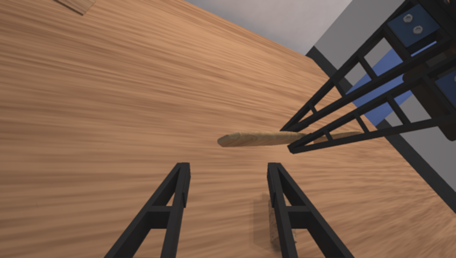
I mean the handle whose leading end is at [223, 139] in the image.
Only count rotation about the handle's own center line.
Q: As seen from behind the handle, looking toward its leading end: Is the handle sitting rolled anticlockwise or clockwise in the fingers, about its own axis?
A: Anticlockwise
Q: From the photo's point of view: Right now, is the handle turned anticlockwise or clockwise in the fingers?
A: Clockwise
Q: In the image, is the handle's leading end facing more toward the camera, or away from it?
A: Toward
